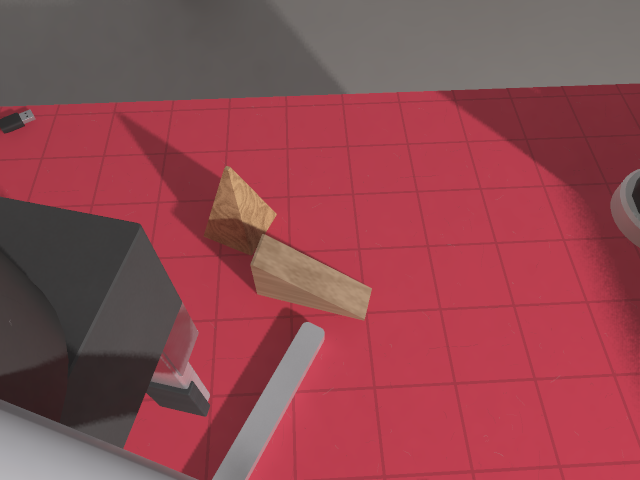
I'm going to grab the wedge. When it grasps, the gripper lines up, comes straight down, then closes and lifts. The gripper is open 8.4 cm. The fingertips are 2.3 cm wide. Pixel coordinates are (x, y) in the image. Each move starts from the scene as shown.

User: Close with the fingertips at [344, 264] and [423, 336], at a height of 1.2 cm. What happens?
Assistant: A finger catches its edge, and pushes it aside.

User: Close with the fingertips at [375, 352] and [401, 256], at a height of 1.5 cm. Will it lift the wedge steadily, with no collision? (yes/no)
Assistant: no

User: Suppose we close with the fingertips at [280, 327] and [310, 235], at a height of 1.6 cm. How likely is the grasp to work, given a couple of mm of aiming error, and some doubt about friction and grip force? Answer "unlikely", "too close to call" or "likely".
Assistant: likely

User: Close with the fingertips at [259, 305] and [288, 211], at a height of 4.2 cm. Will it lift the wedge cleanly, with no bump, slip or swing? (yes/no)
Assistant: yes

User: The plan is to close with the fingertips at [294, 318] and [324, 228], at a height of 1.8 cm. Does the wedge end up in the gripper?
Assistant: Yes.

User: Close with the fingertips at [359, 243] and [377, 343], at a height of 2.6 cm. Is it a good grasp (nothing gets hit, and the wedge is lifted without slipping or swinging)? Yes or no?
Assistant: No

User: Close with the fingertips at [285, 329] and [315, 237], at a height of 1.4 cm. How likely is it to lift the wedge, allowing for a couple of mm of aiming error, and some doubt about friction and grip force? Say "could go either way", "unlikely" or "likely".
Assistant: likely
